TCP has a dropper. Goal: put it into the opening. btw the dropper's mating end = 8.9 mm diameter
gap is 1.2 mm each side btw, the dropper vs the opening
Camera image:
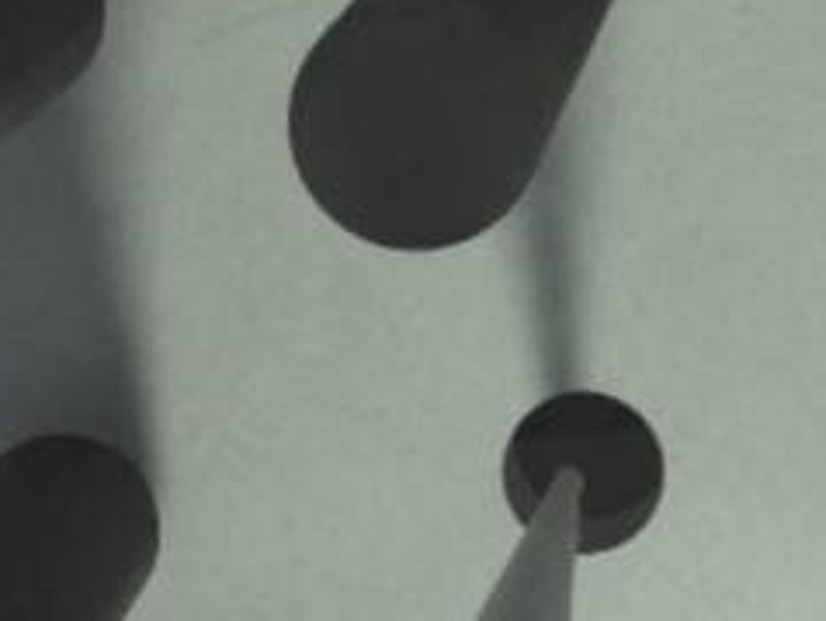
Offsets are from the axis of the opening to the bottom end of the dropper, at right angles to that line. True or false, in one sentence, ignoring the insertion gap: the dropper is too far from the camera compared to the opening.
True, it is too far from the camera.

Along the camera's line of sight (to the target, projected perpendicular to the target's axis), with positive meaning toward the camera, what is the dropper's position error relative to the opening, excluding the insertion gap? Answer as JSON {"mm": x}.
{"mm": -1}

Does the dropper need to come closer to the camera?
Yes.

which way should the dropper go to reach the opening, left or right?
right

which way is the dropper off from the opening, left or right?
left

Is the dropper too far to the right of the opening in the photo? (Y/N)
N
